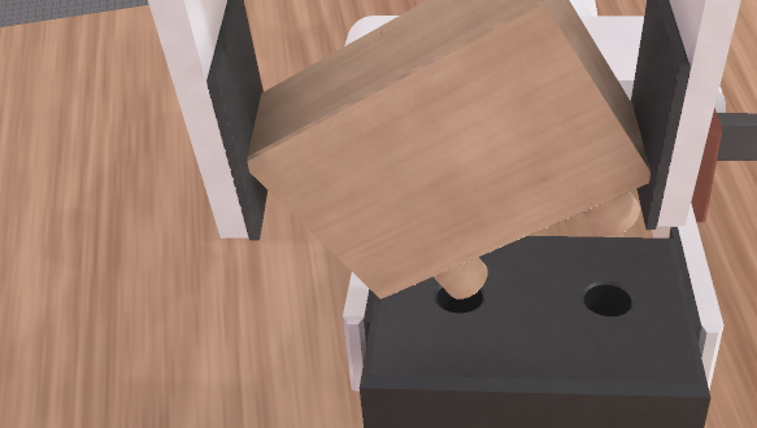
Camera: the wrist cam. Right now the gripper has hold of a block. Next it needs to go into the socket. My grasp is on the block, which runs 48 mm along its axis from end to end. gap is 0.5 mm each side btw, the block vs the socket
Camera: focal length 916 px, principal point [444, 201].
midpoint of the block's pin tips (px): [541, 251]
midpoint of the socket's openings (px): [533, 296]
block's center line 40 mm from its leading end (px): [412, 90]
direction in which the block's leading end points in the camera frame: [0.53, 0.62, 0.58]
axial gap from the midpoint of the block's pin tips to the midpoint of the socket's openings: 21.0 mm
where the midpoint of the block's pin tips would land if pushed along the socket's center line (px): [536, 338]
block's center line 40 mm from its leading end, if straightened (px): [552, 38]
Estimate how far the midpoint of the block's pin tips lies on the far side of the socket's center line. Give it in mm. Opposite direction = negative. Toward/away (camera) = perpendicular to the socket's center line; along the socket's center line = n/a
-11.3
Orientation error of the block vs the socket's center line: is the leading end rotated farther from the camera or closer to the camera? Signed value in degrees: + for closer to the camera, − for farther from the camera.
-10
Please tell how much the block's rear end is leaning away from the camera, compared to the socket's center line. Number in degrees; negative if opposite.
-10
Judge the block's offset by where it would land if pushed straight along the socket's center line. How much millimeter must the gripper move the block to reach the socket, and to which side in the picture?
1.0 mm to the left
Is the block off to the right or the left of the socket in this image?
The right
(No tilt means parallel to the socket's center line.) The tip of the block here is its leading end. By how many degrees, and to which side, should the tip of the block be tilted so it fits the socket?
30° to the left
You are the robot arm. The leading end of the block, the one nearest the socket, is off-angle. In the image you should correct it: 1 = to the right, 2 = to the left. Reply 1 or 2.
2
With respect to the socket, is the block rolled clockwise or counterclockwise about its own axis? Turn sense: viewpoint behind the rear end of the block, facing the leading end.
counterclockwise
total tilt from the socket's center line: 31°
